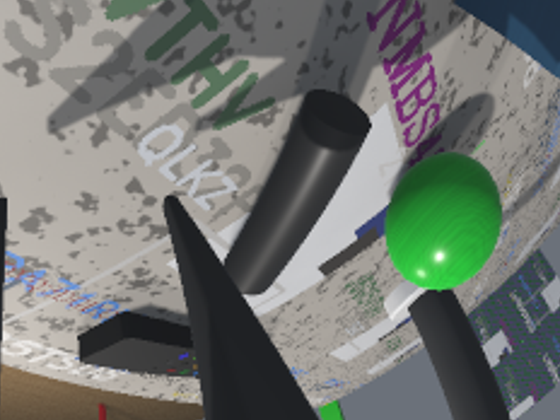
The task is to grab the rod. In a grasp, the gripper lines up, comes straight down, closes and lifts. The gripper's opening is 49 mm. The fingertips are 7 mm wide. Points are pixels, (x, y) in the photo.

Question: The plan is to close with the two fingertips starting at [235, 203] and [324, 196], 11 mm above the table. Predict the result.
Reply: It's held firmly, and lifts cleanly.
